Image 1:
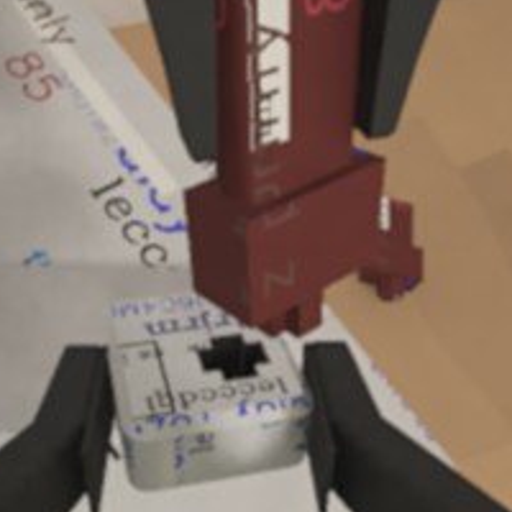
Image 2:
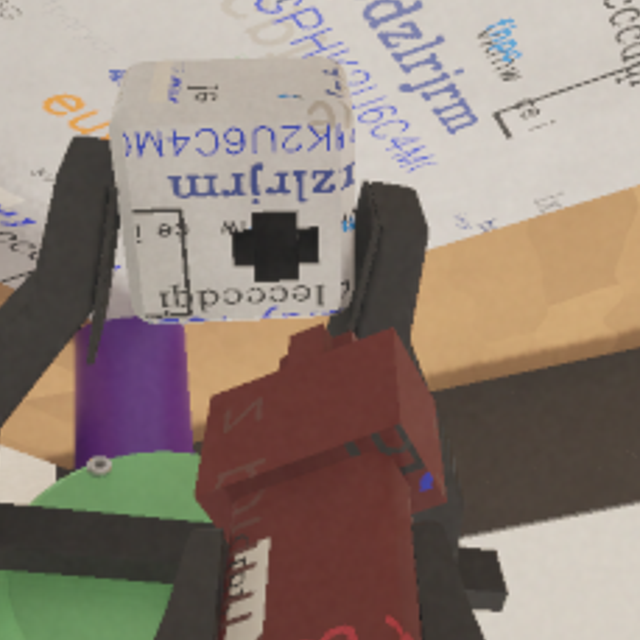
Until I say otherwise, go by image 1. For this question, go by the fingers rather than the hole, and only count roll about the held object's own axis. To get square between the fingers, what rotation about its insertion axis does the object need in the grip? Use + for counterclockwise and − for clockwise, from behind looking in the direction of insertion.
-25.5°
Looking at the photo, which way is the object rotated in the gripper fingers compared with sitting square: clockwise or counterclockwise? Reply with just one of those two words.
counterclockwise
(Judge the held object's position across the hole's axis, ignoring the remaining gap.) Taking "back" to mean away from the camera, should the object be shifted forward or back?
back
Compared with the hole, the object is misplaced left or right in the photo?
Right
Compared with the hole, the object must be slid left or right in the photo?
Left
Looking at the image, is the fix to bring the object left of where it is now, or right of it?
The fix is to bring it left.
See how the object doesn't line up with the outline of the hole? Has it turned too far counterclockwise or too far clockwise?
counterclockwise
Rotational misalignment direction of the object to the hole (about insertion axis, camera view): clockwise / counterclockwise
counterclockwise
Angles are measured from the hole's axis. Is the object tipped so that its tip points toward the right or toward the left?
Its tip points toward the right.
